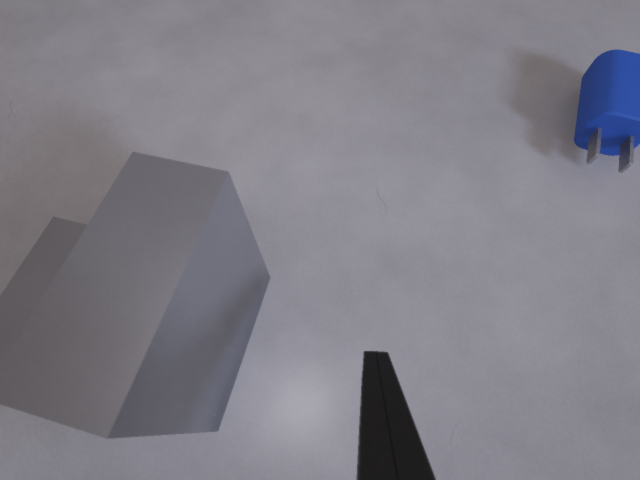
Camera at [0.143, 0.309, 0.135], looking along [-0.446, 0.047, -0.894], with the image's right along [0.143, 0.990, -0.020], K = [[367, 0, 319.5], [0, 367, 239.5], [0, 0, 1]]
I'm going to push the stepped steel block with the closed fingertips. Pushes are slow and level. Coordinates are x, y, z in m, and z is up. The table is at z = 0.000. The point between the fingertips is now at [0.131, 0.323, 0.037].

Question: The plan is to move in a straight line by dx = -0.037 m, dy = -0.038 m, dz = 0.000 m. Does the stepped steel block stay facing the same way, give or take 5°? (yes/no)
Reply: no
